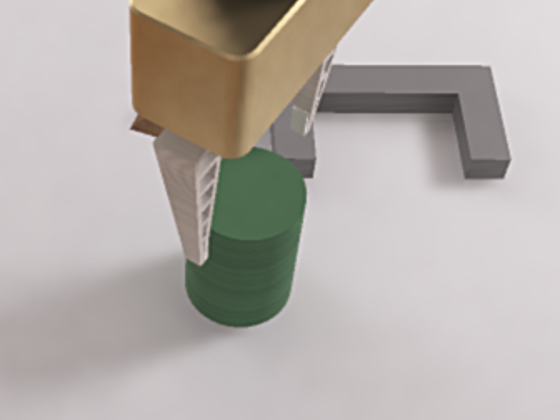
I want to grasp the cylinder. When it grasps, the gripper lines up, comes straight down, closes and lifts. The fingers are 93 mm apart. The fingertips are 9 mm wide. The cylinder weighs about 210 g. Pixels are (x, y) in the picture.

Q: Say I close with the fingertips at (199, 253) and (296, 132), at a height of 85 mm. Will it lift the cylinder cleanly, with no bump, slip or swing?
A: No
